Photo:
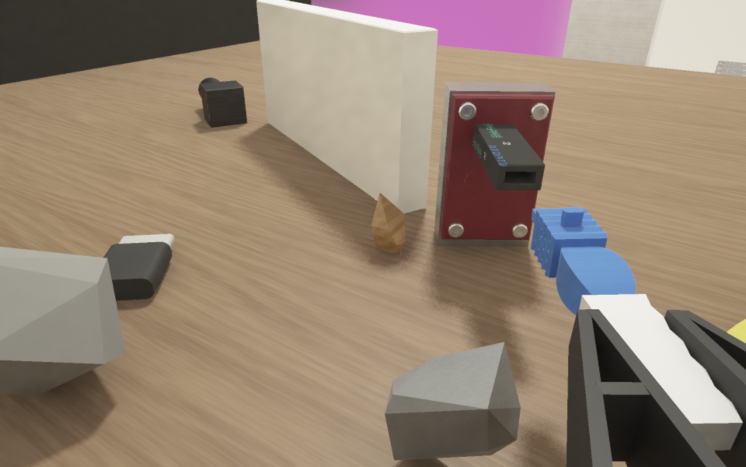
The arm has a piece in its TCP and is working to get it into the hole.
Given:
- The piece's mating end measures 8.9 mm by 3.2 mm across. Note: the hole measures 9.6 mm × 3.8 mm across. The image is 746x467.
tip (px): [547, 213]
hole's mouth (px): [520, 177]
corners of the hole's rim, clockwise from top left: [505, 172], [536, 172], [534, 183], [504, 183]
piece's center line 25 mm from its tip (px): [578, 259]
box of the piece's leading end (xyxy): [531, 208, 563, 218]
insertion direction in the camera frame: [0.00, -0.48, 0.88]
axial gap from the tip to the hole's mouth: 1.95 cm
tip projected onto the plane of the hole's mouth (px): [529, 185]

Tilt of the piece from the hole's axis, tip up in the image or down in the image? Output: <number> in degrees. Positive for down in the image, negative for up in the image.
0

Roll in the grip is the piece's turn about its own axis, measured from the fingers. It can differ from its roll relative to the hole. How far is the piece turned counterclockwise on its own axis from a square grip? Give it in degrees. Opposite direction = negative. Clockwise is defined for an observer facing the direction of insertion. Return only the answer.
2

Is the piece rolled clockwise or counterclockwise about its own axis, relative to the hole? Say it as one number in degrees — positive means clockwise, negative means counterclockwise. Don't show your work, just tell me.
-2

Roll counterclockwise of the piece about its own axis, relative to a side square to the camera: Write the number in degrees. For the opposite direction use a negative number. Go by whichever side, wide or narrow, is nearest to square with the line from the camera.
-36

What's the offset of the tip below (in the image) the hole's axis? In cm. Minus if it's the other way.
0.27

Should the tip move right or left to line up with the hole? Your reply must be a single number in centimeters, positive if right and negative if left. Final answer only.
-0.32

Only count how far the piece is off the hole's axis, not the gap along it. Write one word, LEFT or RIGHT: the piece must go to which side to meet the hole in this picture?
LEFT

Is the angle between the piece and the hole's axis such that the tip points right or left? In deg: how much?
0°

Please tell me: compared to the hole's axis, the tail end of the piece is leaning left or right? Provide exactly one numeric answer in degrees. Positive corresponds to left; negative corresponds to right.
0
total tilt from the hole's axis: 0°
